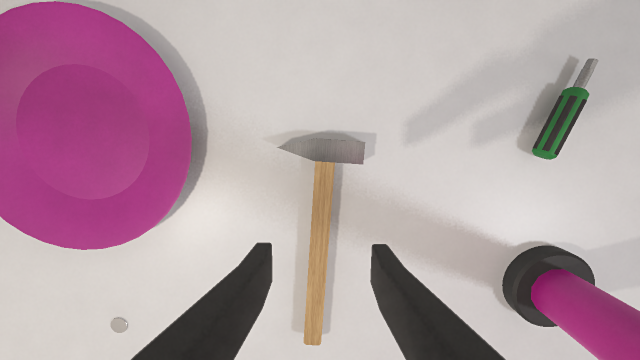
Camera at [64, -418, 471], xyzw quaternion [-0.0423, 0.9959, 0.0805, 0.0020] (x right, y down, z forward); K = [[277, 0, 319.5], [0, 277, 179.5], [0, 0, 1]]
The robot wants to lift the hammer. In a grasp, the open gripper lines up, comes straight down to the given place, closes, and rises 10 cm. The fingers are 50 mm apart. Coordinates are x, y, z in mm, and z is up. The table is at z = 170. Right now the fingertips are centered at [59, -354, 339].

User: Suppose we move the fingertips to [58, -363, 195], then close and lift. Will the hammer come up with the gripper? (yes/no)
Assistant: no

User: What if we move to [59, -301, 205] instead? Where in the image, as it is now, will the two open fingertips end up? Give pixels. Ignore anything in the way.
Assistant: [293, 250] and [342, 251]

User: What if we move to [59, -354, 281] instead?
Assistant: [287, 225] and [357, 226]

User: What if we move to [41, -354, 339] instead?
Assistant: [308, 265] and [406, 267]

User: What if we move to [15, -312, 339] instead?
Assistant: [349, 342] and [443, 344]
